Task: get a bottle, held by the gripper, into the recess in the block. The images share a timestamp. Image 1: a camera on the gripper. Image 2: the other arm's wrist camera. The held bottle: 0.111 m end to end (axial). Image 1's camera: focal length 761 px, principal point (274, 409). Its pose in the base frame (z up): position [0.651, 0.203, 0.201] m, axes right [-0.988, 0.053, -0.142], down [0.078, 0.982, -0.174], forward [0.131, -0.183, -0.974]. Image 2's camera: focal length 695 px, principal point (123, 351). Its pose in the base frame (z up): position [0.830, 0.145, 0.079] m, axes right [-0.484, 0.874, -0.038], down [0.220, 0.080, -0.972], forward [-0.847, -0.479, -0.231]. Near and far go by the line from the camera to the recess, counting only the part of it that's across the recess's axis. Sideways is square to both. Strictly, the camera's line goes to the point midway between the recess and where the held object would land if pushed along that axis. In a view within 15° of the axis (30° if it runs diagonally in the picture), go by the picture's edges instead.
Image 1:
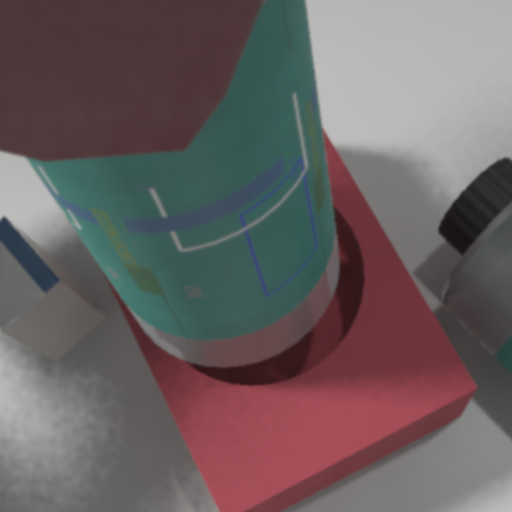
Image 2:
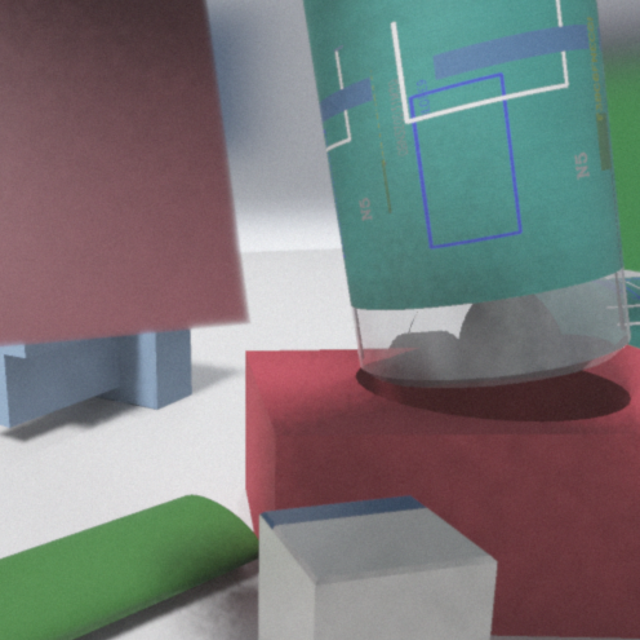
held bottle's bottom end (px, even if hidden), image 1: (234, 273)
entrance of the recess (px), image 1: (255, 280)
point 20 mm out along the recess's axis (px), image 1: (239, 246)
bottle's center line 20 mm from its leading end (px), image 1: (214, 221)
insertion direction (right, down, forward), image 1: [0.14, 0.17, 0.97]
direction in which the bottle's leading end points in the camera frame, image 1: [0.15, 0.35, 0.92]
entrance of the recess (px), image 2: (482, 381)
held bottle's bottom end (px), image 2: (485, 358)
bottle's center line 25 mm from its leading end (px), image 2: (468, 232)
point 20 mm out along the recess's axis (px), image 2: (490, 284)
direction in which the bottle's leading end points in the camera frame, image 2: [0.20, 0.97, 0.14]
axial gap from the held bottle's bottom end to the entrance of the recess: 5.9 mm
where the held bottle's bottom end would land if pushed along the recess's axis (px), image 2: (483, 386)
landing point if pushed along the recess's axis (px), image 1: (239, 282)

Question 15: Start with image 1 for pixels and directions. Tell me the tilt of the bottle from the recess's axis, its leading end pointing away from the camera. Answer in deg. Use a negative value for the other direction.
-10

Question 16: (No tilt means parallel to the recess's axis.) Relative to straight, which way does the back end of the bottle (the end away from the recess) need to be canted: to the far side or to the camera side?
Camera side

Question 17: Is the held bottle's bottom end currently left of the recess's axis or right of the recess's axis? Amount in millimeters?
3.6 mm left

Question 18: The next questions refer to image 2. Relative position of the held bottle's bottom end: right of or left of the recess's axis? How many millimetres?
0.2 mm right
